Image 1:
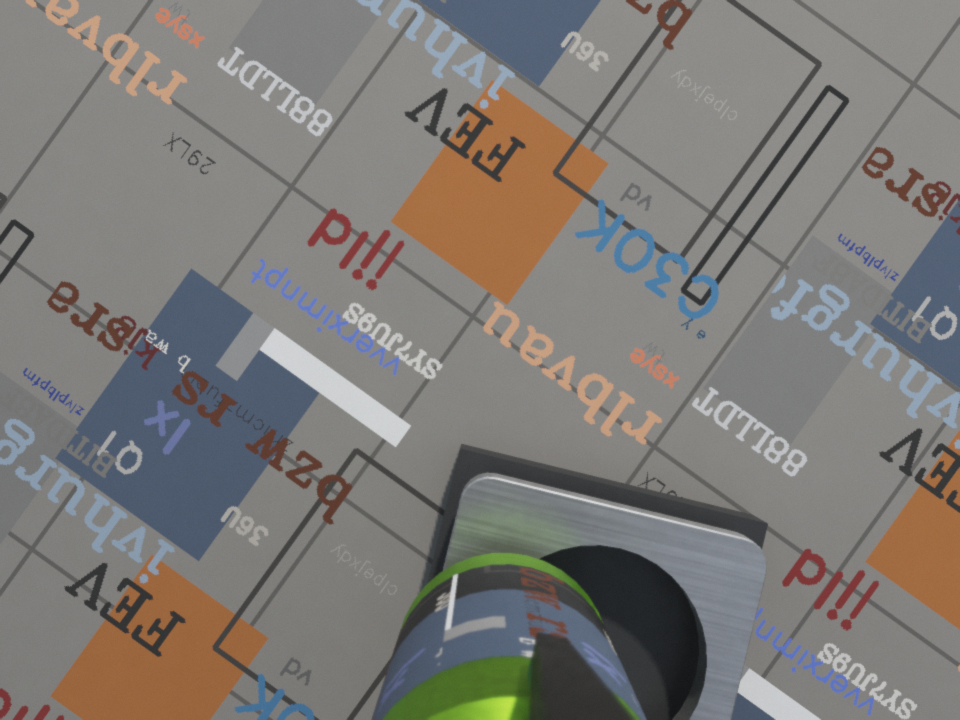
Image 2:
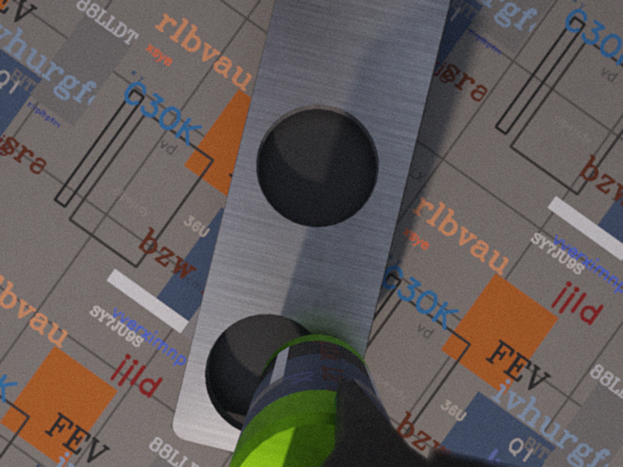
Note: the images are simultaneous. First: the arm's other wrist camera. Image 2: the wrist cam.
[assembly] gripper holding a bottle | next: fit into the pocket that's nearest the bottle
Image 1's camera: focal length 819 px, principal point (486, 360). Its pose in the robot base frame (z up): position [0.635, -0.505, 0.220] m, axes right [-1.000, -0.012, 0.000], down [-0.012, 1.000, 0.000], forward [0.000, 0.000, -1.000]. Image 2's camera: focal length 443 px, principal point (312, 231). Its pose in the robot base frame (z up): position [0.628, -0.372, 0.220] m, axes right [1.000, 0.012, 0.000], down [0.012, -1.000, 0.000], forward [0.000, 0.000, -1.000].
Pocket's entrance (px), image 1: (593, 658)
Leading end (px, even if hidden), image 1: (502, 656)
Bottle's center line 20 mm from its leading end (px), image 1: (504, 691)
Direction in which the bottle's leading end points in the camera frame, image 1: [0.00, 0.00, 1.00]
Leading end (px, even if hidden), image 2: (316, 390)
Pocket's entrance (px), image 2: (266, 375)
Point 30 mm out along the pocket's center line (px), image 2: (257, 401)
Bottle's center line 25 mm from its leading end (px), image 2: (316, 415)
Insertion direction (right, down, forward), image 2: [0.00, 0.00, 1.00]
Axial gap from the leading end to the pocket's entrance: 8 mm
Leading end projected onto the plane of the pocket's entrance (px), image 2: (315, 383)
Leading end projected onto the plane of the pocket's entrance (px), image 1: (501, 643)
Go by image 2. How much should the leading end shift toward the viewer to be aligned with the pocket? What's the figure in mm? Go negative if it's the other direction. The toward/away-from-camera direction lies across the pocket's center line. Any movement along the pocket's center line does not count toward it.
+1
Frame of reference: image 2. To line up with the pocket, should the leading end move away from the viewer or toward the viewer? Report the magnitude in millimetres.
1 mm toward
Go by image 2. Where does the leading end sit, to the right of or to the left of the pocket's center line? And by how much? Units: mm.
22 mm right
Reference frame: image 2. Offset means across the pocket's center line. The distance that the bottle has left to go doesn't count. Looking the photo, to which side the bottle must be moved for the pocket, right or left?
Left
